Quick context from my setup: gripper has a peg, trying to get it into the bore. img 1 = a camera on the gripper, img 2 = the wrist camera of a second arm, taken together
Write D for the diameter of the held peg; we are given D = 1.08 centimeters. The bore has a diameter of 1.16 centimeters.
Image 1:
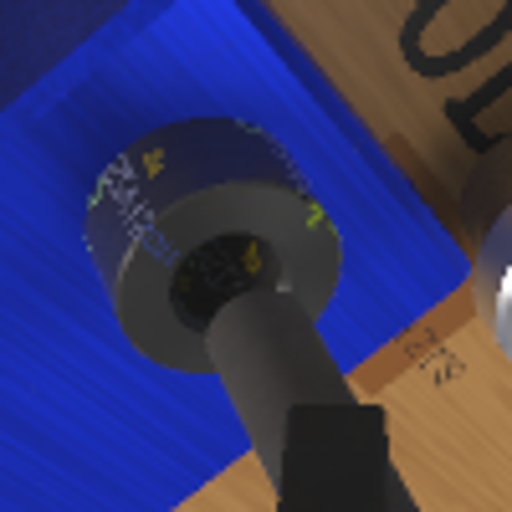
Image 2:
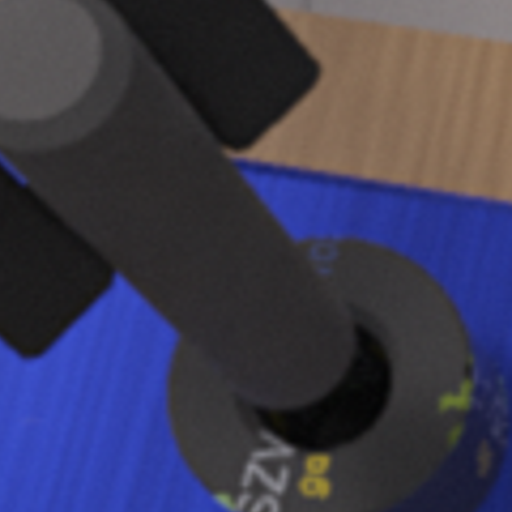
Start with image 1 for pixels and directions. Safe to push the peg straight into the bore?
Yes. It's lined up and straight, so slide it straight in.
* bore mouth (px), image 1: [232, 284]
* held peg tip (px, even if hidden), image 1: [253, 323]
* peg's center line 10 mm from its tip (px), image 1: [285, 385]
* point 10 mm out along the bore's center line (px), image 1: [263, 343]
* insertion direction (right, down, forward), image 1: [-0.40, -0.68, 0.62]
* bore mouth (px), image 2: [317, 379]
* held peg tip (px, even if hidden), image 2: [291, 348]
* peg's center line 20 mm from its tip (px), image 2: [199, 244]
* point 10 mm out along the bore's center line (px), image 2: [277, 333]
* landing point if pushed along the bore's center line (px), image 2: [317, 379]
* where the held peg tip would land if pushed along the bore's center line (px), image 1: [232, 284]
